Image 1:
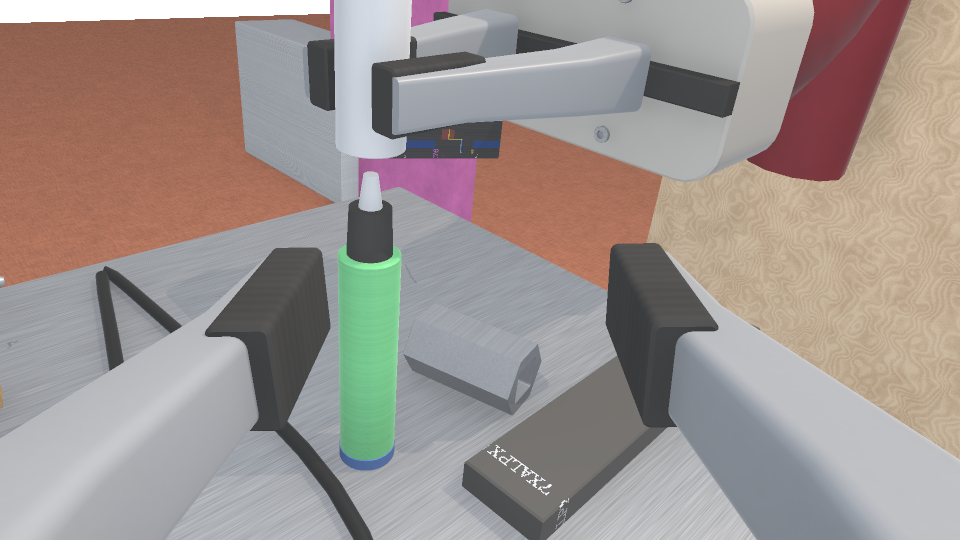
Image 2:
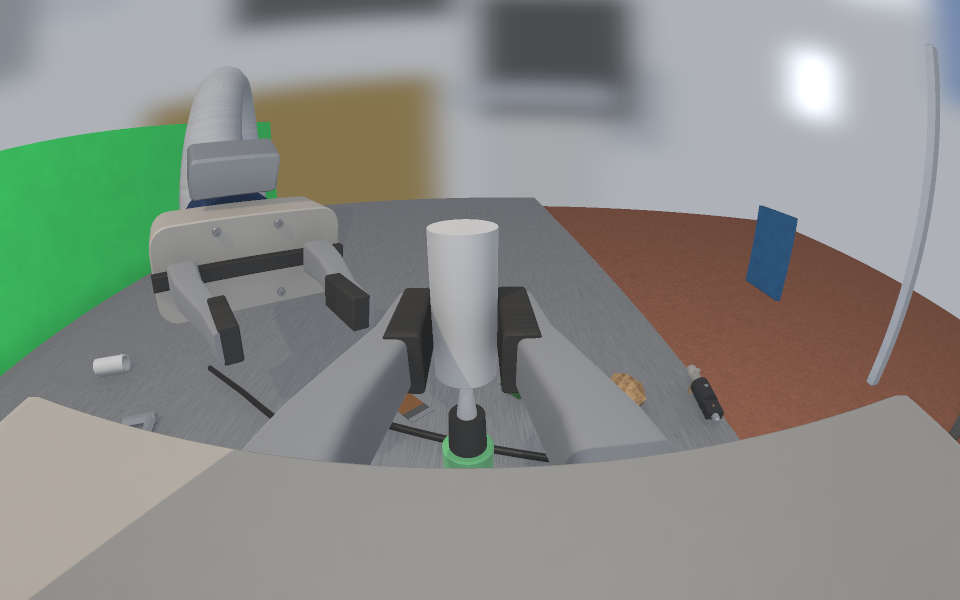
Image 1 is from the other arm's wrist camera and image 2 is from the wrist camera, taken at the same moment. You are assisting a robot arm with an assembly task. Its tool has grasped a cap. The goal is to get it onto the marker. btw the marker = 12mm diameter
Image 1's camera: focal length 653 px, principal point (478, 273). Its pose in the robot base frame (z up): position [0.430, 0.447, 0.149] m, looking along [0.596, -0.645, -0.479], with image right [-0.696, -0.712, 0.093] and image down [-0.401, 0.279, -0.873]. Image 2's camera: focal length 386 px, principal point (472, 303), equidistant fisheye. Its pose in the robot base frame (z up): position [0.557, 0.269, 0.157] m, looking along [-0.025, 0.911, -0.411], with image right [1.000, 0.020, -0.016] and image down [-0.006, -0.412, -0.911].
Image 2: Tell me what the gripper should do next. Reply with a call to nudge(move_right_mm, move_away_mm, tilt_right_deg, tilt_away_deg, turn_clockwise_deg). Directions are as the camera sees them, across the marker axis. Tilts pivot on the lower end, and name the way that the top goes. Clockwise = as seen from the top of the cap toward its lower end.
nudge(-0.1, 0.0, 0, 0, 0)
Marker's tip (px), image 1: (370, 174)
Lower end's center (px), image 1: (371, 147)
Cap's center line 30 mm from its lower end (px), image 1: (372, 14)
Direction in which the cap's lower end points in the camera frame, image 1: [-0.09, 0.87, 0.48]
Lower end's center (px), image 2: (466, 371)
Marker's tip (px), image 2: (466, 390)
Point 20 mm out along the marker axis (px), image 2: (464, 328)
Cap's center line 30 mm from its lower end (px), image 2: (463, 266)
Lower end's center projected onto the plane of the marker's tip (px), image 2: (466, 390)
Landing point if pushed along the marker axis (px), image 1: (370, 173)
